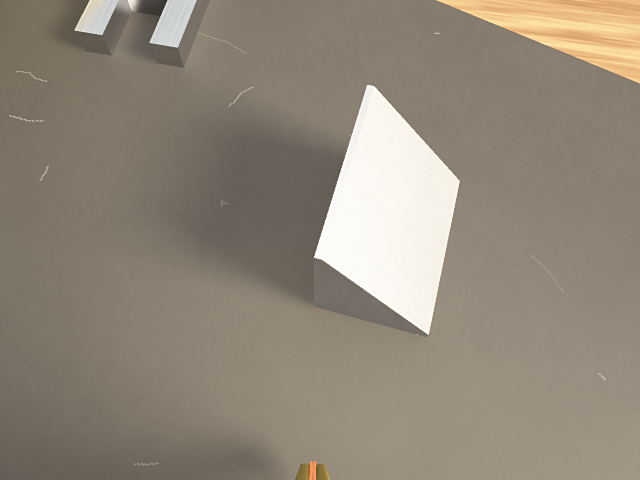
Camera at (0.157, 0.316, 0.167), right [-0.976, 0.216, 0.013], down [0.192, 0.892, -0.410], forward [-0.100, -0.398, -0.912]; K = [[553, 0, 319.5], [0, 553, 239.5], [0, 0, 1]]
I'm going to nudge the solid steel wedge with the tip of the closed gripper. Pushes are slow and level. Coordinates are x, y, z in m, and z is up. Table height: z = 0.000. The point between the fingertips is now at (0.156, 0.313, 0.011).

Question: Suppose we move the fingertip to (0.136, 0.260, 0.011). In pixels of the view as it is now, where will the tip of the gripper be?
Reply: (338, 275)

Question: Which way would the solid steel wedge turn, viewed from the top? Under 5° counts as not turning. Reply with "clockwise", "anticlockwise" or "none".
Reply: clockwise

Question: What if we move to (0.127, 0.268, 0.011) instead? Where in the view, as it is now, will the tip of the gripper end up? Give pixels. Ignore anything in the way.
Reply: (376, 292)
